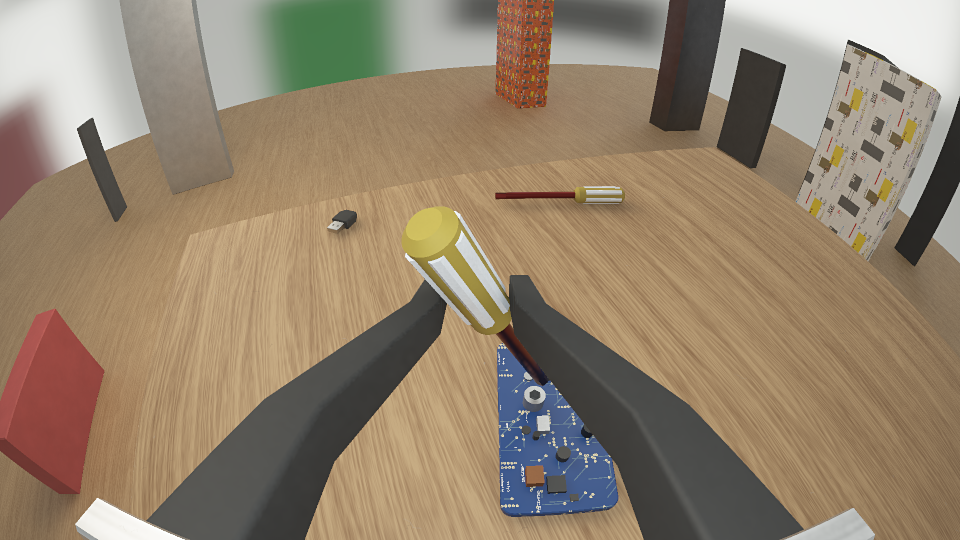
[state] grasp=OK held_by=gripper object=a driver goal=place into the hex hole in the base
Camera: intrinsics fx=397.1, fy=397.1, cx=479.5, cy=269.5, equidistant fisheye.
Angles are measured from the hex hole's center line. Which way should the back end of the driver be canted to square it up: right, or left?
It should be canted right.
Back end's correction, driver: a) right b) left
a
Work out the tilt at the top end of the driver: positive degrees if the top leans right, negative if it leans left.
-16°
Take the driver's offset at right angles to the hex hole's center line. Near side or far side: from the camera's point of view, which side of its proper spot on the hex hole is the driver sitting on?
Far side
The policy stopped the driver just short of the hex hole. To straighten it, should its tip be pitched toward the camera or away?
Its tip should be pitched toward the camera.
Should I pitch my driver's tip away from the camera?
No.
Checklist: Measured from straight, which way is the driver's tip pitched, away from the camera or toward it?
The tip is pitched 21° away from the camera.
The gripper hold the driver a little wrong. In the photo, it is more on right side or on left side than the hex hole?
Right side
